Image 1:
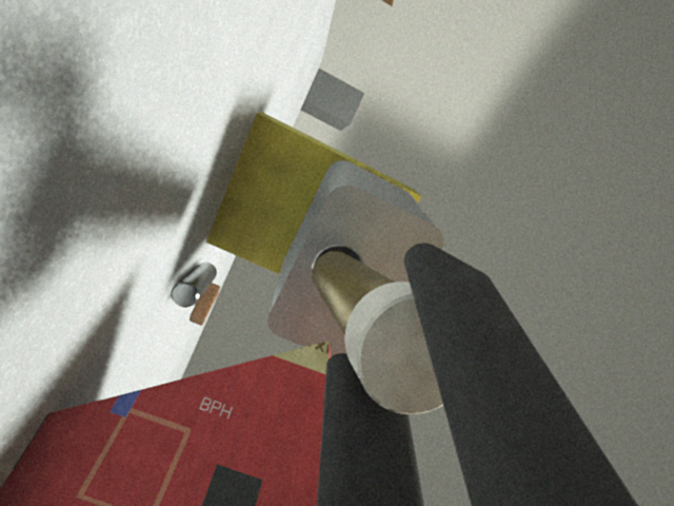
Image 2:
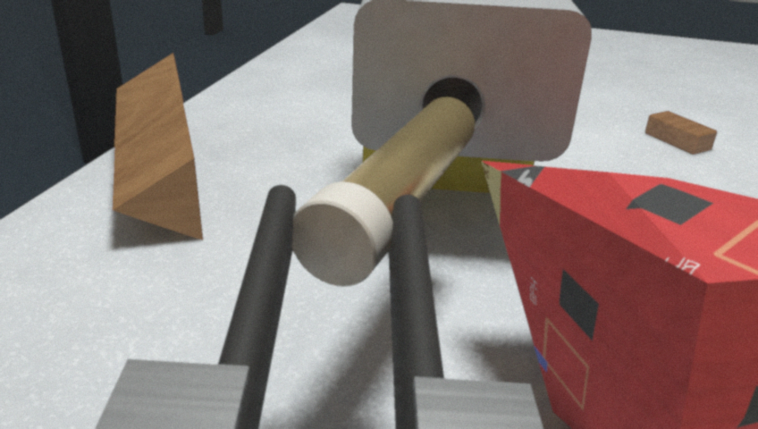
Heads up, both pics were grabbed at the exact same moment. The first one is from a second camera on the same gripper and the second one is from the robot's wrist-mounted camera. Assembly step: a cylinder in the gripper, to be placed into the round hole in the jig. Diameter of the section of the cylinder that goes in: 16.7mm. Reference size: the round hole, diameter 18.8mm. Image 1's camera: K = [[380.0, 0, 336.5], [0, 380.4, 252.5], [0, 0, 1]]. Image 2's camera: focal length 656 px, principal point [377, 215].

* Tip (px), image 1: [334, 274]
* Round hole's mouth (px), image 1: [338, 269]
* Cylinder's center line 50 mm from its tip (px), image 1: [370, 308]
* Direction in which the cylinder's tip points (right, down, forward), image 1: [-0.17, -0.11, 0.98]
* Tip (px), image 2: [448, 123]
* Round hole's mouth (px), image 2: [452, 107]
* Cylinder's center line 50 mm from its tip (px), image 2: [385, 188]
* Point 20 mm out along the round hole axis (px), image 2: [453, 131]
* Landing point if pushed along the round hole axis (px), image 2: [447, 114]
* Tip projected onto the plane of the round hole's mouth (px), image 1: [334, 264]
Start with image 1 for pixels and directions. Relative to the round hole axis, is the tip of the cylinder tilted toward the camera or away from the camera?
Away
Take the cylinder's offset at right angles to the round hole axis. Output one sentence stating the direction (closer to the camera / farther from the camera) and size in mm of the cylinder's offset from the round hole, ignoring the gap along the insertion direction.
The cylinder is 2.1 mm closer to the camera.
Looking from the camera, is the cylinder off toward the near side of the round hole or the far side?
Near side
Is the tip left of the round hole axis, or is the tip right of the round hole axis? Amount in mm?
Left, 1.5 mm
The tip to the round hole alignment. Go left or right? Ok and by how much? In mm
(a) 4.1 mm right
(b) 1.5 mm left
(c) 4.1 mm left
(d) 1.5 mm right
d
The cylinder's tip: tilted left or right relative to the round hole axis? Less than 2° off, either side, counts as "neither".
Left
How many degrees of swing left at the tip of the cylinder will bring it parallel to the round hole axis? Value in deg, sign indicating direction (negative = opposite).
-10
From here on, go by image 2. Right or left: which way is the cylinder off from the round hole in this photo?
It's off to the left.
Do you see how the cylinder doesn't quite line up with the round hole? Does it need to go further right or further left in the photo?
It needs to go further right.
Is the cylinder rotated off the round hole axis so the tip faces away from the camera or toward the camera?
Away
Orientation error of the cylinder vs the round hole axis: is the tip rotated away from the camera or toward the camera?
Away
